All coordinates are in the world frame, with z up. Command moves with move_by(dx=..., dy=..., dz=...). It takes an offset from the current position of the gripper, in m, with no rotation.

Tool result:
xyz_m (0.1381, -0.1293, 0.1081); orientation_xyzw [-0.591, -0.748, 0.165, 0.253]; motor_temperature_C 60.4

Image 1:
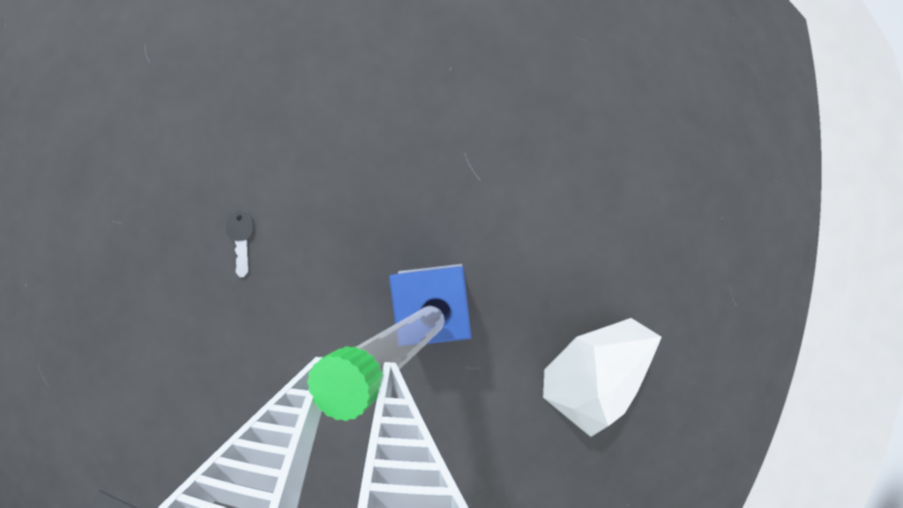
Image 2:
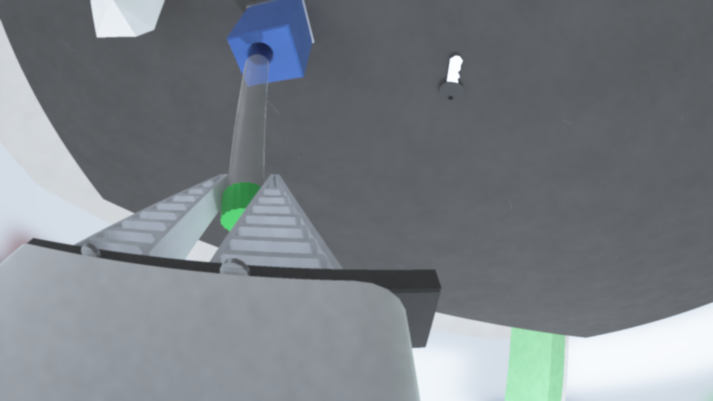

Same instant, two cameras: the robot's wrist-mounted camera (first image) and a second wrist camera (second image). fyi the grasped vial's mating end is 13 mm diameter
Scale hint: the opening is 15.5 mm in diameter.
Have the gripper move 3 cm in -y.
move_by(dx=0.0000, dy=-0.0300, dz=0.0000)

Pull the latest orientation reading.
[-0.591, -0.748, 0.165, 0.253]
